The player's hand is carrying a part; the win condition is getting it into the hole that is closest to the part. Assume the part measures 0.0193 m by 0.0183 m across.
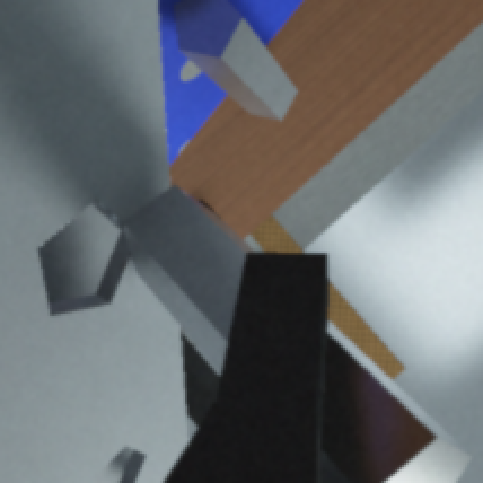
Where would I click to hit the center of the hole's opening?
[88, 261]

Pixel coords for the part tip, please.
[169, 232]

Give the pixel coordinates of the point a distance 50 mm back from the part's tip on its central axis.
[314, 386]

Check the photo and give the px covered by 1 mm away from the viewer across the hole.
4.1

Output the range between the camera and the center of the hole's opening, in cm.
14.2 cm

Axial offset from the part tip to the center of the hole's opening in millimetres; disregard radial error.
3 mm

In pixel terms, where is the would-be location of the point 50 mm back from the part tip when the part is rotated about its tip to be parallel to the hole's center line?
[387, 336]

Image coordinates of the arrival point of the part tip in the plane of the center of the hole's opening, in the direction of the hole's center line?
[158, 227]

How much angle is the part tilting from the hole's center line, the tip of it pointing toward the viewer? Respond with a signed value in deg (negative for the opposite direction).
-13

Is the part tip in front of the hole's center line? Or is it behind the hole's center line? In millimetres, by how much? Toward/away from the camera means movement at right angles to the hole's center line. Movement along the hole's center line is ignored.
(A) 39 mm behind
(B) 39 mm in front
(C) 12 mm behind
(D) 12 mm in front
C

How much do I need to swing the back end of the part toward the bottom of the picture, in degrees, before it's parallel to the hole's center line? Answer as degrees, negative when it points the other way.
-14

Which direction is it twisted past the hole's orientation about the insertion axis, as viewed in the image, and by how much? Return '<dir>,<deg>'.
counterclockwise,9

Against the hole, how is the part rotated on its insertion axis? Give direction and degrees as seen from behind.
Anticlockwise 9°
